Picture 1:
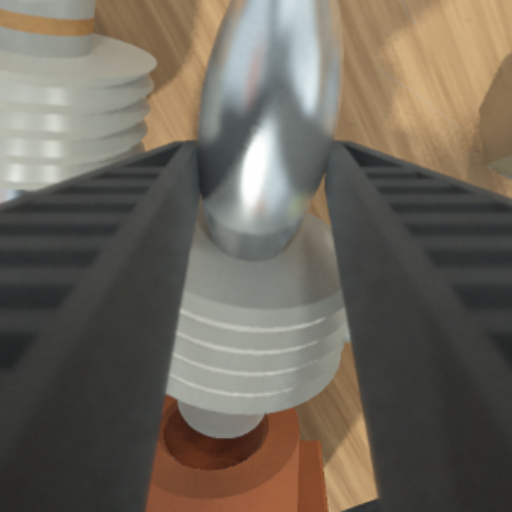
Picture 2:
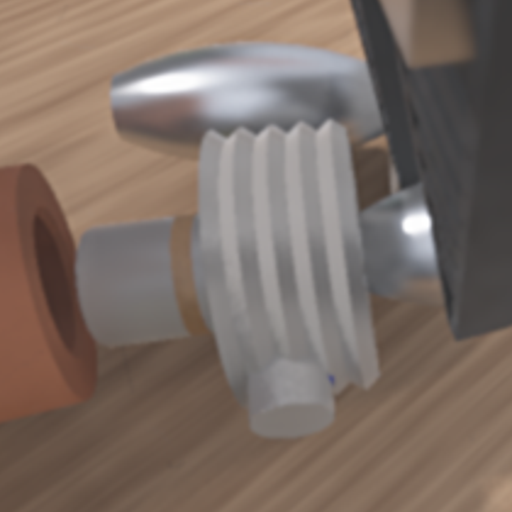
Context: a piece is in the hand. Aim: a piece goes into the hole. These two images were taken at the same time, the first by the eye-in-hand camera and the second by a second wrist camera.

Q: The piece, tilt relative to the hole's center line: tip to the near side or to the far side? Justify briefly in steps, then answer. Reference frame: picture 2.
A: If it were straight, the piece would be seen about 80° from end-on
It's seen about 73° from end-on
Its rear end leans 80 - 73 = 7° to the near side, so its tip points to the far side
Answer: Far side
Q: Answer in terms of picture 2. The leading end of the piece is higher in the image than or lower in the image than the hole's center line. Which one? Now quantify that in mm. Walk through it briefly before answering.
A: Tip at (98,286), hole at (60,282)
Gap along the axis ≈ 3.8 mm
Pushed straight in, it lands at (63,294)
Its miss has a component of 12.3 px toward the bottom of the picture
Scale that way ≈ 8.34 px/mm
Offset = 12.3 / 8.34 = 1.5 mm
Answer: 1.5 mm lower
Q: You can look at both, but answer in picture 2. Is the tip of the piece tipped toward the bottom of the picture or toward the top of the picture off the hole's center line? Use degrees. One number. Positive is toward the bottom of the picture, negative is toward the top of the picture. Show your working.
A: Tip at (98,286)
30 mm back along its center line: (349,254)
If it were straight, that would be at (344,234)
The difference has a component of 20.2 px toward the bottom of the picture
At about 7.63 px/mm, that's 20.2 / 7.63 = 2.6 mm
Its rear end leans asin(2.6 / 30) = 5° that way, so its tip points toward the top of the picture
Answer: -5
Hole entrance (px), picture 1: (213,425)
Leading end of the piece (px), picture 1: (221,404)
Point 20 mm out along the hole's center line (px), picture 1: (210,324)
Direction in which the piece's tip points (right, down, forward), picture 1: [-0.15, 0.92, 0.37]
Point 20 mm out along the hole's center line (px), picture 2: (234,246)
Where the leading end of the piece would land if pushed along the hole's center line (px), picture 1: (221,422)
